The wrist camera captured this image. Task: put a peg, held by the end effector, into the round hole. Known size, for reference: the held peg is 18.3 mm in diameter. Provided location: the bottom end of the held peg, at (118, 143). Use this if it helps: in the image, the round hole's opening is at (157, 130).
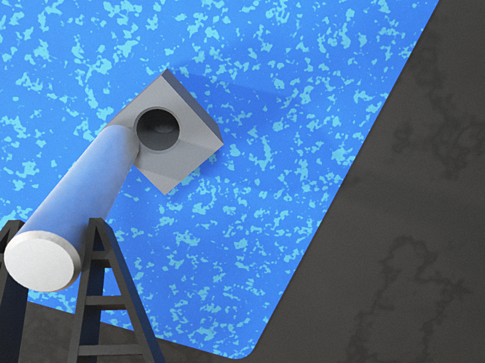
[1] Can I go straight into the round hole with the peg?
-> Not yet. Swing the peg's back end 3° right and 5° up in the image, pivoting on its tip. Shift the peg 17 mm right and 5 mm up in the image. Then slide it straight in.
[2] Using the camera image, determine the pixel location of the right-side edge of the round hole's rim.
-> (179, 130)
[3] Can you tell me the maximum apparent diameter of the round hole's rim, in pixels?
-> 44 px
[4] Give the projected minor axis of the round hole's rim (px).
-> 41 px
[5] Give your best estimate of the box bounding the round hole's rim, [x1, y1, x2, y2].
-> [136, 109, 179, 151]
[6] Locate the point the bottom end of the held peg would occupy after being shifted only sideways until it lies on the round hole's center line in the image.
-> (157, 131)
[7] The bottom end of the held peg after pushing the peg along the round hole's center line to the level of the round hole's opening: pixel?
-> (119, 142)
